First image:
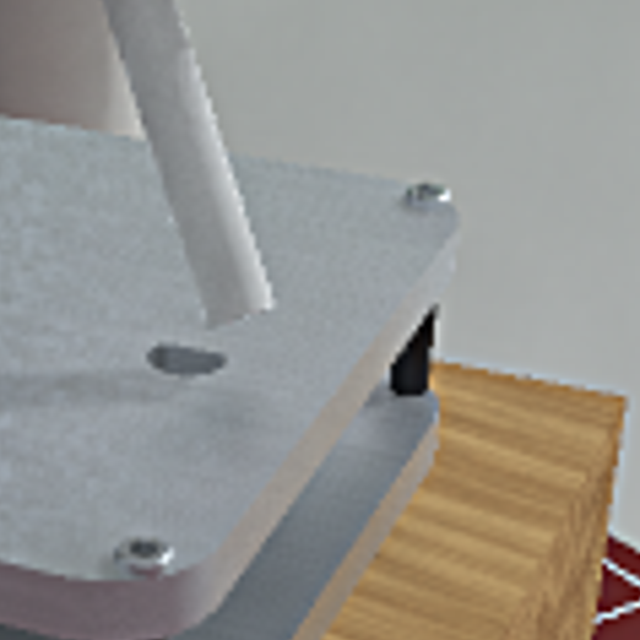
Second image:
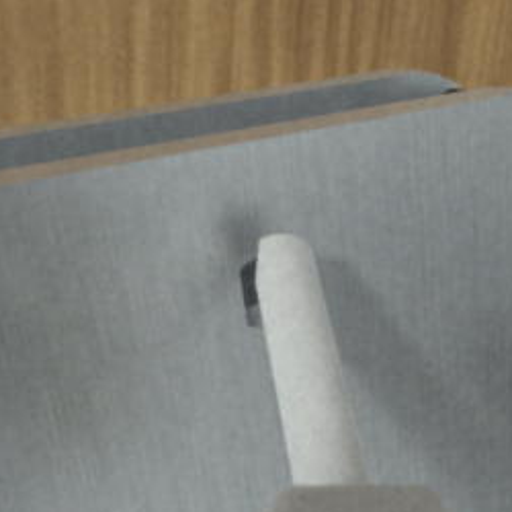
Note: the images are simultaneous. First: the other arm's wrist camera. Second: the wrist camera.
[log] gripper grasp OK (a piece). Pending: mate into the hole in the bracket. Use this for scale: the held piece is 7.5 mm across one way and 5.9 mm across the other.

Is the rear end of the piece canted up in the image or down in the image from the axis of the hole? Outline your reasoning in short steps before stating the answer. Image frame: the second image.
Tip at (277, 258)
20 mm back along its center line: (311, 415)
If it were straight, that would be at (364, 321)
The difference has a component of 96.8 px down in the image
At about 10.22 px/mm, that's 96.8 / 10.22 = 9.5 mm
Its rear end leans asin(9.5 / 20) = 28° that way, so its tip points up in the image
=> down

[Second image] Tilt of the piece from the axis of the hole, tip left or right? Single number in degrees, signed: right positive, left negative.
11

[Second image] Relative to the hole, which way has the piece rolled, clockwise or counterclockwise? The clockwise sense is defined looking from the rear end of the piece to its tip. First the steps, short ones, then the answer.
Across its tip, its midline runs from (249, 259) to (304, 258)
Matched to the hole, that would run from (249, 261) to (304, 256)
So it's rolled about 5° clockwise
=> clockwise

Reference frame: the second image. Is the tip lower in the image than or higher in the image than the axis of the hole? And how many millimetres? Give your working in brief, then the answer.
Tip at (277, 258), hole at (265, 292)
Gap along the axis ≈ 6.1 mm
Pushed straight in, it lands at (256, 243)
Its miss has a component of 50.0 px up in the image
Scale that way ≈ 8.48 px/mm
Offset = 50.0 / 8.48 = 5.9 mm
=> 5.9 mm higher

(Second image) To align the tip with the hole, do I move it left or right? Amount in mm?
0.7 mm right
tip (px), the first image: (241, 317)
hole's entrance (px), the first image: (185, 358)
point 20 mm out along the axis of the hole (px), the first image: (194, 190)
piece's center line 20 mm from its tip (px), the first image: (184, 141)
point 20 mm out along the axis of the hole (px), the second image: (341, 356)
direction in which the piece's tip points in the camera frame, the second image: [-0.21, -0.78, 0.58]
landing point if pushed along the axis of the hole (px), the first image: (238, 368)
